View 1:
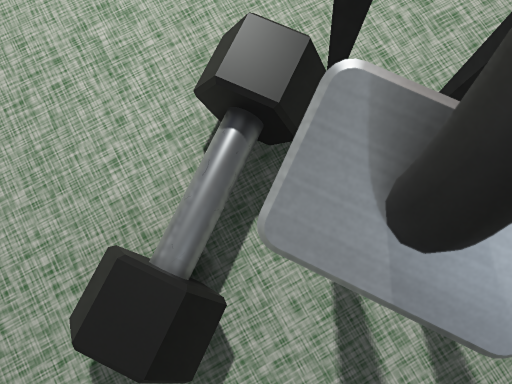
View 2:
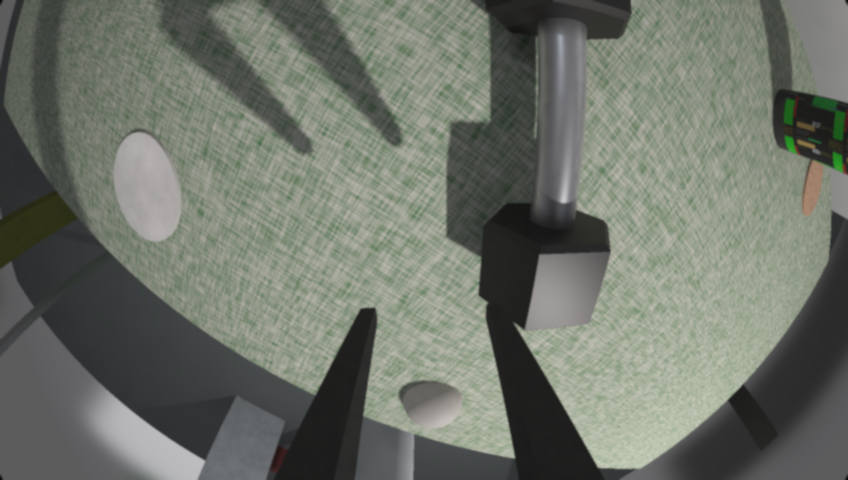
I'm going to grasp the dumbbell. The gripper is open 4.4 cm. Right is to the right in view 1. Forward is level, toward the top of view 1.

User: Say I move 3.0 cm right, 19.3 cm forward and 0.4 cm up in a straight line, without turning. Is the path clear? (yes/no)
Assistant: yes
